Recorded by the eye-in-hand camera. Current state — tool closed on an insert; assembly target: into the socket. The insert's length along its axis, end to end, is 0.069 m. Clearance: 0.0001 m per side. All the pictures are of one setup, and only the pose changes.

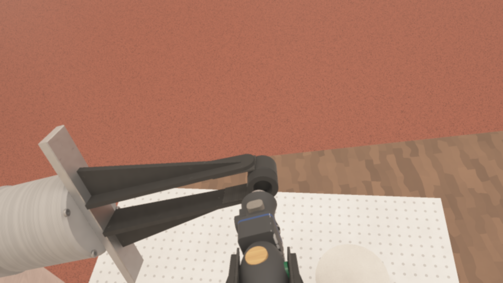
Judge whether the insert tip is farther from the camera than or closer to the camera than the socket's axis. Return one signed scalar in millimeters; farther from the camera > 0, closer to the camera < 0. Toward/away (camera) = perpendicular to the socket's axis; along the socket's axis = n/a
-2.8
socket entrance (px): [262, 188]
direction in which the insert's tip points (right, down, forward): [-0.03, -0.51, 0.86]
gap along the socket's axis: 12.2 mm

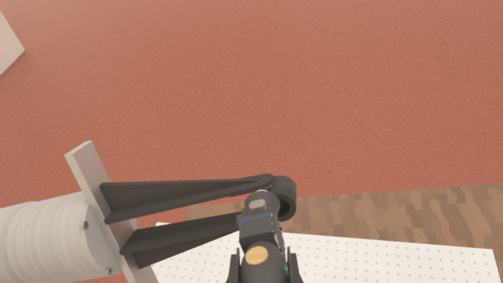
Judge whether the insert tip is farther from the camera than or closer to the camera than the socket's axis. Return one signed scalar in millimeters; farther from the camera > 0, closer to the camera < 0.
-5.4
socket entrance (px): [279, 208]
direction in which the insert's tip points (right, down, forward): [0.01, -0.51, 0.86]
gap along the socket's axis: 1.2 mm

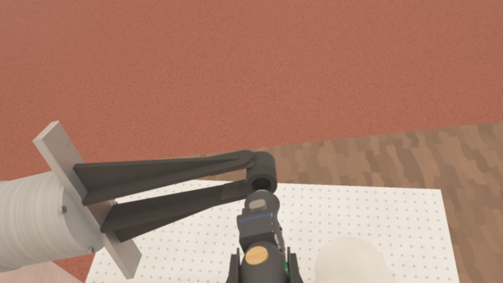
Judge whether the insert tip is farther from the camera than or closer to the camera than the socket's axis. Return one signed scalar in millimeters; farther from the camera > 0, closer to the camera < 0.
0.0
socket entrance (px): [261, 185]
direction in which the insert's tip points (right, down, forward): [0.01, -0.51, 0.86]
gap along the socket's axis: 10.2 mm

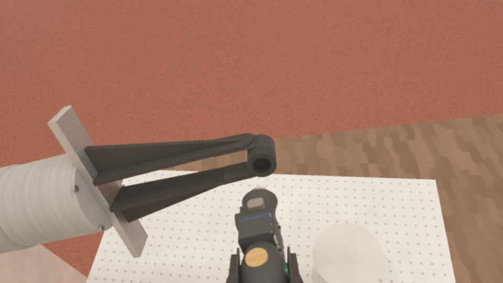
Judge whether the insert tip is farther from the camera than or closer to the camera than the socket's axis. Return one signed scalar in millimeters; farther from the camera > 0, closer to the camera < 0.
-0.7
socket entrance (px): [261, 165]
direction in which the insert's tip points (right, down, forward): [-0.02, -0.55, 0.83]
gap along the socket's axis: 28.3 mm

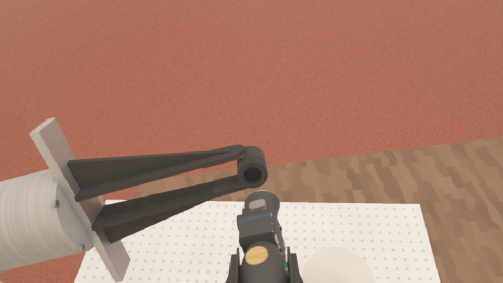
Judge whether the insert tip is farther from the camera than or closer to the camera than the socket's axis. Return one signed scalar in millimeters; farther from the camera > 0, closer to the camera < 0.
1.8
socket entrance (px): [252, 175]
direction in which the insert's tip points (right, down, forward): [0.01, -0.51, 0.86]
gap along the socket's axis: 21.3 mm
